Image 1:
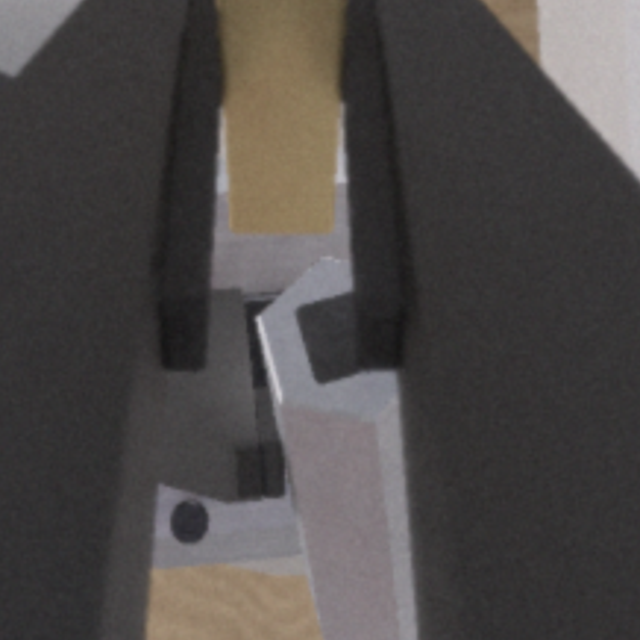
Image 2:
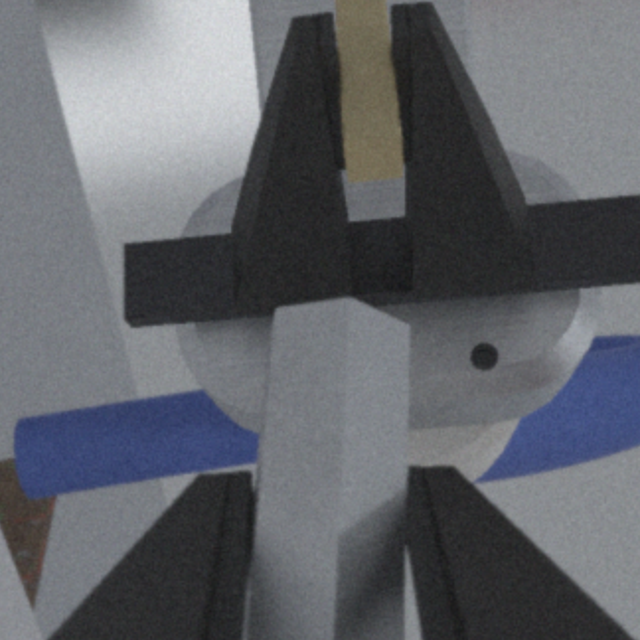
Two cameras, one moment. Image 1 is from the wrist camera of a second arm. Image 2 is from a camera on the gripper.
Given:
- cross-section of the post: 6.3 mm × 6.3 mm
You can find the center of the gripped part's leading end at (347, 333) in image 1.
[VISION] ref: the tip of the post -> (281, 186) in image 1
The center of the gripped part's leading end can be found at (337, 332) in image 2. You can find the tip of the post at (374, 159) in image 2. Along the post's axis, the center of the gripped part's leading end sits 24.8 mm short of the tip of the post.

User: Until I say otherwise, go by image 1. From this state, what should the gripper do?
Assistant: Swing the gripped part's rear end 6 deg to the left and 8 deg further from the camera, pivoting on its leading end. Turn it 15 deg anticlockwise, as seen from its rear end. Move the gripped part 4.8 mm to the left and 2.1 mm nearer to the camera. Then guide it straight on.
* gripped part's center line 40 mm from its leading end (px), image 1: (378, 582)
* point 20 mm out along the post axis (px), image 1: (281, 328)
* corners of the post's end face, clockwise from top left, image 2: (343, 141), (401, 135), (403, 177), (347, 183)
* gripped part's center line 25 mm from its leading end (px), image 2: (322, 595)
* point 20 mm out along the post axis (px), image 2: (386, 300)
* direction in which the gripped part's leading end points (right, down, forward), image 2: [0.06, -0.90, 0.44]
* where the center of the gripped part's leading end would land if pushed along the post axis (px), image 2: (328, 152)
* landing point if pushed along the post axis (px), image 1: (360, 160)
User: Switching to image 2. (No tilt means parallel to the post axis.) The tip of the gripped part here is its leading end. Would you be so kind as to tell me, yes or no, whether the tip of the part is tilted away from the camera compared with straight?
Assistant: No
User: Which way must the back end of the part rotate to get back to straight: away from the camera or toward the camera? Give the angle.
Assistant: Toward the camera, 8°
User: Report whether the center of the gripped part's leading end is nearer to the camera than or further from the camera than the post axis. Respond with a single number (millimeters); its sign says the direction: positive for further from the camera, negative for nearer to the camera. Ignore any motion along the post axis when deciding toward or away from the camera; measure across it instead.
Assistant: -1.7
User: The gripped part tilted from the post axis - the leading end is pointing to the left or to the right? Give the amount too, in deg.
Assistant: right, 6 deg
